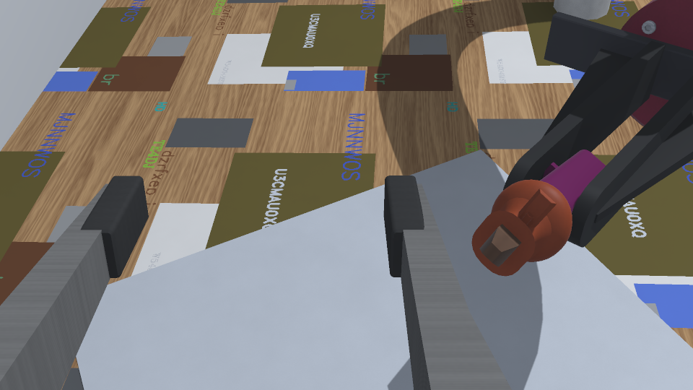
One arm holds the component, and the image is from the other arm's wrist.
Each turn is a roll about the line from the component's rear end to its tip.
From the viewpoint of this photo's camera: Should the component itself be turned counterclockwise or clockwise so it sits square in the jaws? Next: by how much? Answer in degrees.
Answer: counterclockwise, 22.2°

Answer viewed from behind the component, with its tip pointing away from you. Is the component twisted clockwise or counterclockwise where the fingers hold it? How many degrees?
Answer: counterclockwise, 22.2°

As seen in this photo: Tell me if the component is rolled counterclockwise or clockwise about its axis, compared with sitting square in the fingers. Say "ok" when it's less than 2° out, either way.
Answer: clockwise
